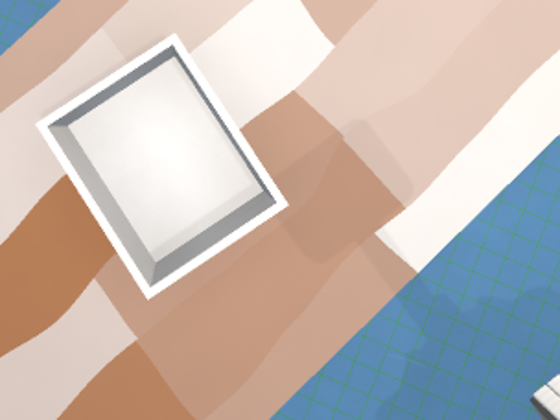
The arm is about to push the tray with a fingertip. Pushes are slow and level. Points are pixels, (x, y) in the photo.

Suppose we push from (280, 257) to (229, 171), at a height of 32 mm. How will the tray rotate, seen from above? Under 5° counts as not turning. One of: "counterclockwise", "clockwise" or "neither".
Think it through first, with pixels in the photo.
In the photo, it goes mostly up.
The center of mass is at (164, 160).
The push's line passes right of the center of mass.
Pushing up, right of the center of mass, turns it counterclockwise.
Answer: counterclockwise
